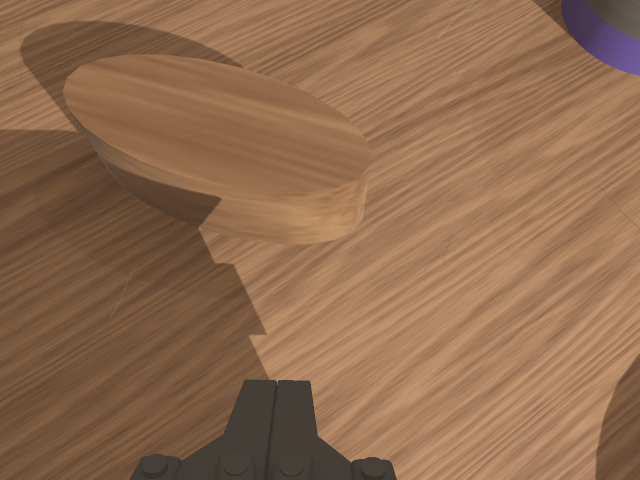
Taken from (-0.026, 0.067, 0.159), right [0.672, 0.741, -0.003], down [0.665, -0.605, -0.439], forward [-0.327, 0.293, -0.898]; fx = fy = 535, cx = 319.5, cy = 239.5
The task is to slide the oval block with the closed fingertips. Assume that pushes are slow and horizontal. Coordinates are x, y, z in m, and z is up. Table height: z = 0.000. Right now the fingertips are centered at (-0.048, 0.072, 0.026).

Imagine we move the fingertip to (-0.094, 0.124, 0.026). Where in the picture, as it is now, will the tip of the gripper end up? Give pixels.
(310, 169)

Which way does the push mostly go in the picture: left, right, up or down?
up

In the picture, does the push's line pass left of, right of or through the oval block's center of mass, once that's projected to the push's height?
Right of it

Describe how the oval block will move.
It slides, and turns counterclockwise by about 15° (seen from above).

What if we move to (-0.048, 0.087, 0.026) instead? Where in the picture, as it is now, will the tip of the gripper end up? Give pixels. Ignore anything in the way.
(323, 369)

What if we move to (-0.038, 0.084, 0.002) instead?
(338, 420)
